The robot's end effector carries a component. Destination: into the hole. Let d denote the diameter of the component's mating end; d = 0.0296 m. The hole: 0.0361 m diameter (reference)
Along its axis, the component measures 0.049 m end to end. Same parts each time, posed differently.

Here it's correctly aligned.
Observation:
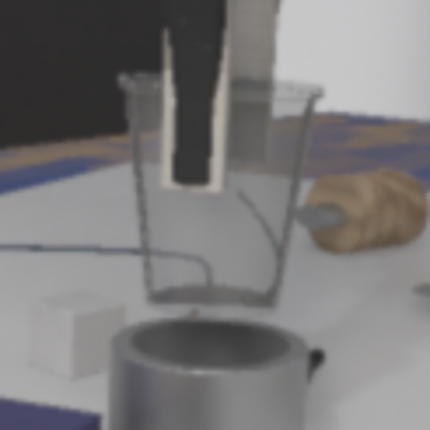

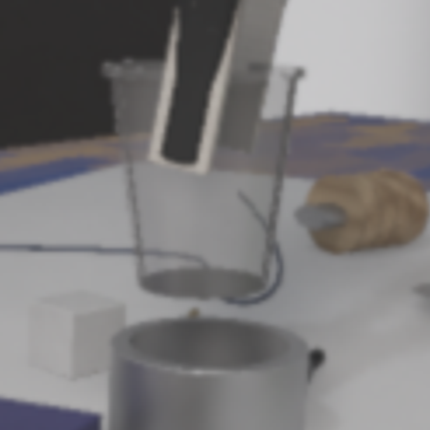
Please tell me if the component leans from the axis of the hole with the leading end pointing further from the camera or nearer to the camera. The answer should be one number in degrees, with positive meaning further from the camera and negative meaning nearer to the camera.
0
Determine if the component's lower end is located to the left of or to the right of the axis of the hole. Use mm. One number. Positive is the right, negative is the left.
-2.2

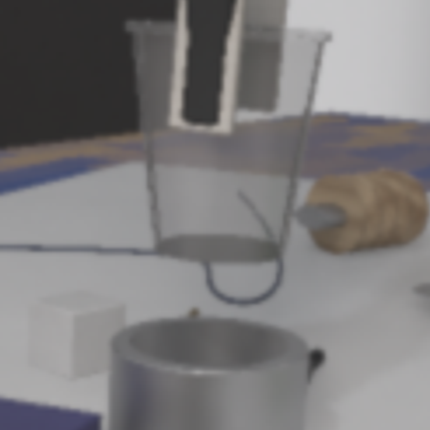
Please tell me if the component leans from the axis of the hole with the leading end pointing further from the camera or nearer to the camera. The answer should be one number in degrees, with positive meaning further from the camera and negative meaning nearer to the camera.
0
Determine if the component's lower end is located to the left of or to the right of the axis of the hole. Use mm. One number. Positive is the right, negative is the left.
1.1

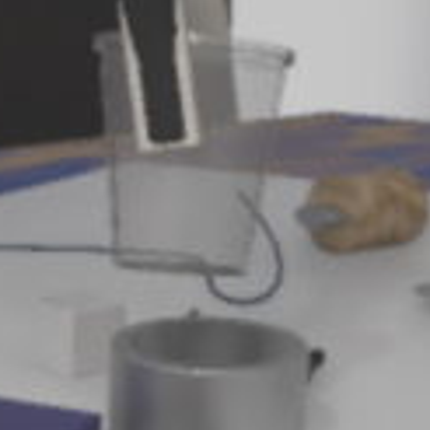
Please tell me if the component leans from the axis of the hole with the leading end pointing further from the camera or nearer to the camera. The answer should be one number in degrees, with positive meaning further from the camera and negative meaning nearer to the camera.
-9
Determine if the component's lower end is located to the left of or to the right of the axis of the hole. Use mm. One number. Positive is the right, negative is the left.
-7.4

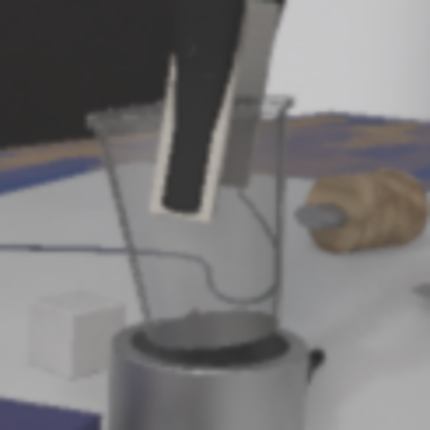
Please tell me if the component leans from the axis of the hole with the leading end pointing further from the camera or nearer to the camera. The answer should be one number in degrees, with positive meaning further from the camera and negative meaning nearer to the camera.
-1
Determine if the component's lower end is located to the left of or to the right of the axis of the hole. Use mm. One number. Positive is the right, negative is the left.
0.8

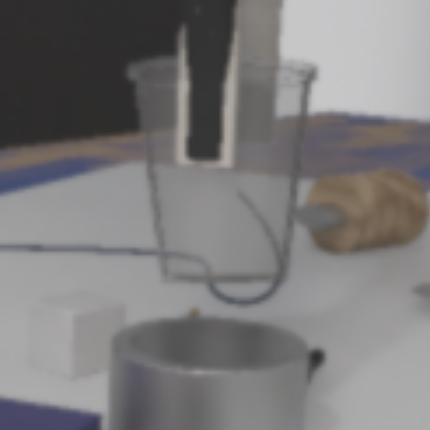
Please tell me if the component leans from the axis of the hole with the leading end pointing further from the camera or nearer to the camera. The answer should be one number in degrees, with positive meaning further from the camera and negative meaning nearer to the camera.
-11
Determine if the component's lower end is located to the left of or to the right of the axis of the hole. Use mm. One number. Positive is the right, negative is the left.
2.5
